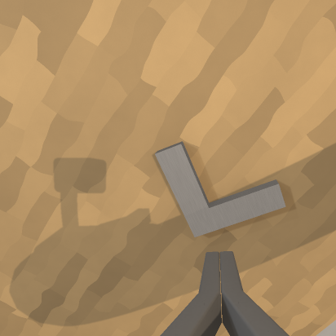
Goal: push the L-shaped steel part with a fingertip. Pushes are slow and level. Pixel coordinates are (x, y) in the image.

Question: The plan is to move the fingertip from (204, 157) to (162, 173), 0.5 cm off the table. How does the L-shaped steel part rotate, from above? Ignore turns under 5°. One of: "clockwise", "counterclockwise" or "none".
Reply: counterclockwise
